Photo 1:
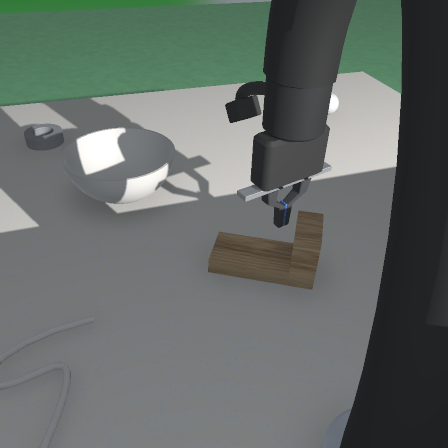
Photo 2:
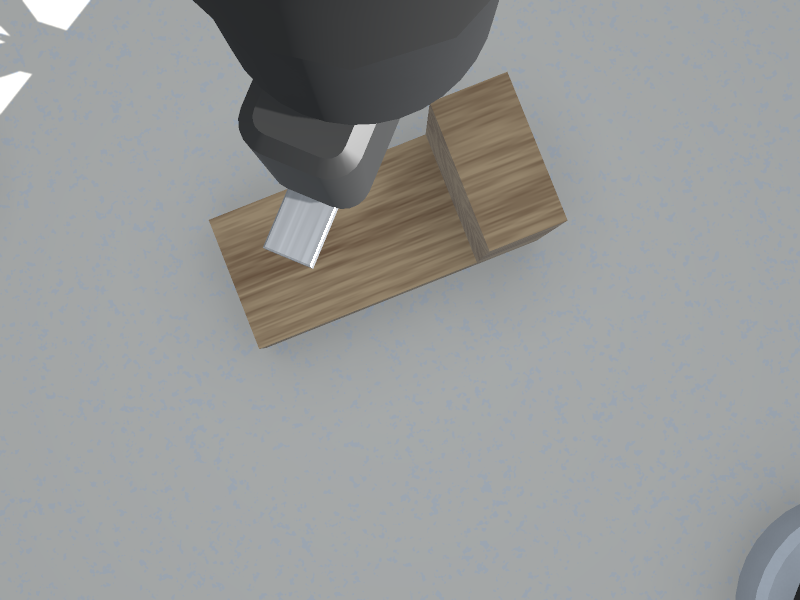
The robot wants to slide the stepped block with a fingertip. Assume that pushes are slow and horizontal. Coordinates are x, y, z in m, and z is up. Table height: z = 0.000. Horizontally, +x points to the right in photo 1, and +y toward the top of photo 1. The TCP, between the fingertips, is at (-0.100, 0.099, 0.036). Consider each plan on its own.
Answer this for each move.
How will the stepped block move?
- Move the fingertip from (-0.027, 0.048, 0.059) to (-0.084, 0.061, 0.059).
It slides along with almost no turn.
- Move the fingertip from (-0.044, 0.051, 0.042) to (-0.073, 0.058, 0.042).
It slides along with almost no turn.
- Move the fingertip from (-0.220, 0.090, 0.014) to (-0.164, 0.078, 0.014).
It slides along with almost no turn.
